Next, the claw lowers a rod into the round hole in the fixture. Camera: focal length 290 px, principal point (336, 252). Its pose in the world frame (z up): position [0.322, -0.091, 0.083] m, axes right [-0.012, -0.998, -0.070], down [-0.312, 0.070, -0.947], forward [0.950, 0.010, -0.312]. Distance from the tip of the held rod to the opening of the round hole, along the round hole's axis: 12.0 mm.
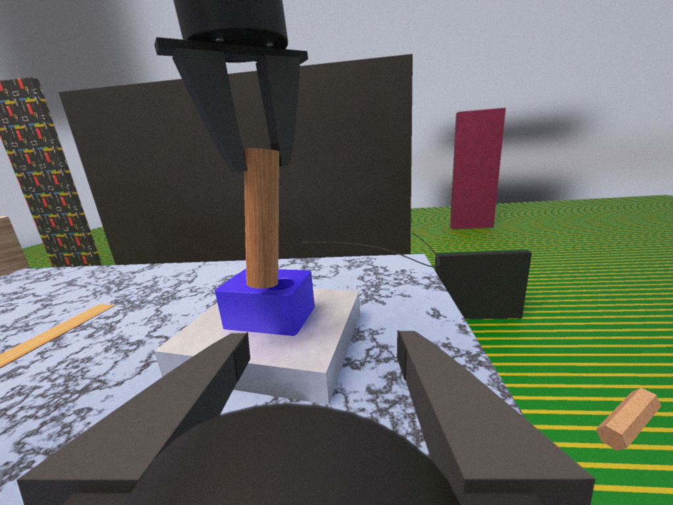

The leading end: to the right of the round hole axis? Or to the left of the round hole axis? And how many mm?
left, 15 mm
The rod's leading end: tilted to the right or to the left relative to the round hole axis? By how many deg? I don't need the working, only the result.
left, 8.0 degrees
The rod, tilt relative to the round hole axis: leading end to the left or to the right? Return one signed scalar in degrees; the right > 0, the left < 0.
-8.0
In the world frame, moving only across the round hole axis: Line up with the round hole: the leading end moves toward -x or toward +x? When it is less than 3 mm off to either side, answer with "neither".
+x
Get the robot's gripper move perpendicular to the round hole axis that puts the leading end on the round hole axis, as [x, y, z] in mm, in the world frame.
[23.4, -9.7, 0.0]
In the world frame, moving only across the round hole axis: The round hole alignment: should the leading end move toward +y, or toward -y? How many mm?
-y, 10 mm
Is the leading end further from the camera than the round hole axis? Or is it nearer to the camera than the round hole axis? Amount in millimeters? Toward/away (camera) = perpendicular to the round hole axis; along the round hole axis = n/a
Hard to tell from this view: somewhere between 23 mm nearer and 12 mm nearer. I'd look again from closer, or from another side.
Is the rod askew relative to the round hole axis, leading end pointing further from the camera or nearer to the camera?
nearer
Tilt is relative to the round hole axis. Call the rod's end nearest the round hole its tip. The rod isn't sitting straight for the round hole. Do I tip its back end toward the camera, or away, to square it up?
Toward
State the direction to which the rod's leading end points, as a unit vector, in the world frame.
[-0.08, 0.12, -0.99]
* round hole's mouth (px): (280, 283)
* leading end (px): (262, 282)
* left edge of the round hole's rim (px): (265, 286)
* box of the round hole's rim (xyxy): [265, 277, 294, 289]
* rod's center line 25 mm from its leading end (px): (262, 254)
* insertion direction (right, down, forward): [0.07, 0.95, 0.31]
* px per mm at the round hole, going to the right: 1.1
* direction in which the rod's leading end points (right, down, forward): [-0.05, 0.97, 0.24]
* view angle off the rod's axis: 70.1 degrees
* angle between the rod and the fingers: 11.1 degrees
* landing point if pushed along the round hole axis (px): (264, 295)
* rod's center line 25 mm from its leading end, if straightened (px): (257, 255)
